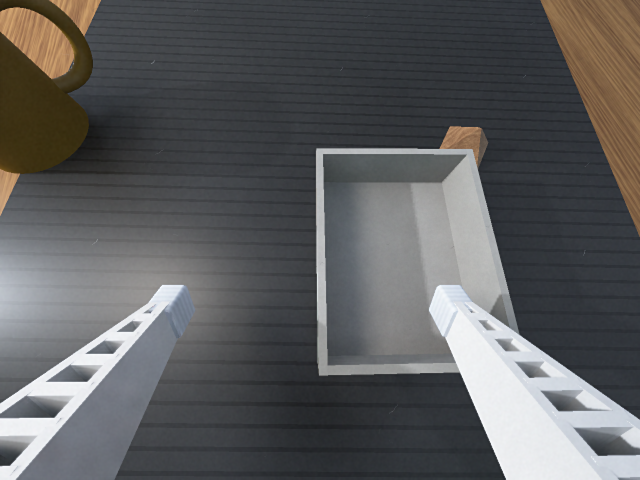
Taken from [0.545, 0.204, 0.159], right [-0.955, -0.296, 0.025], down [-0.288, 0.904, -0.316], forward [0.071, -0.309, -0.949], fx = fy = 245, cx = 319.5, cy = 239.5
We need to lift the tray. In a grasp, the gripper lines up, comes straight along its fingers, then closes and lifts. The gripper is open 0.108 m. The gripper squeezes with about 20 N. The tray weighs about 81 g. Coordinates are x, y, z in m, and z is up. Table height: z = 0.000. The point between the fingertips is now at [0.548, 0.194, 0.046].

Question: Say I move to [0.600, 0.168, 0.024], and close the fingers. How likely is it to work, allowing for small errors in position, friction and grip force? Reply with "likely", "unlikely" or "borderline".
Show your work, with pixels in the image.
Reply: Open fingertips: [148, 230] and [335, 231]
Their height above the table: 0.024 m
Way in: clear.
The fingers overlap it by 0.024 m from their tips.
Width at the pads: 0.003 m
Once gripped, the pads press on it head-on.
Weight: about 81 g
Center of mass: [394, 255]
The pads can hold that.
Answer: likely

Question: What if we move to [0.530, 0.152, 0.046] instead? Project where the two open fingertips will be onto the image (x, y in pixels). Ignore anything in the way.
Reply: [264, 226] and [480, 227]

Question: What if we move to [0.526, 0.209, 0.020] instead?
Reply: [241, 343] and [446, 342]

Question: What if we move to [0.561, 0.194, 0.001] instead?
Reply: [207, 298] and [379, 298]
